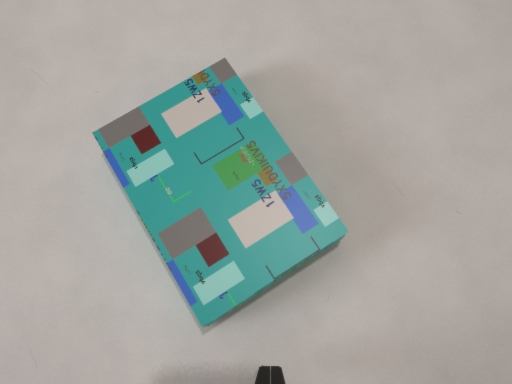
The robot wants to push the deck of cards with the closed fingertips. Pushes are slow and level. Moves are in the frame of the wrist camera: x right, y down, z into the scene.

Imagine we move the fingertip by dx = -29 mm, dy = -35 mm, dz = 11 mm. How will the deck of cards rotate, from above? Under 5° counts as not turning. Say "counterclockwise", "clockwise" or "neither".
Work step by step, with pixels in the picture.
The push goes from (270, 371) to (197, 272).
In the picture, it goes mostly up.
The center of mass is at (217, 186).
The push's line passes left of the center of mass.
Pushing up, left of the center of mass, turns it clockwise.
Answer: clockwise

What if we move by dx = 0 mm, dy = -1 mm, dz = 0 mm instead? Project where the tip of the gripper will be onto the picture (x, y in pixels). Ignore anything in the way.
(270, 367)
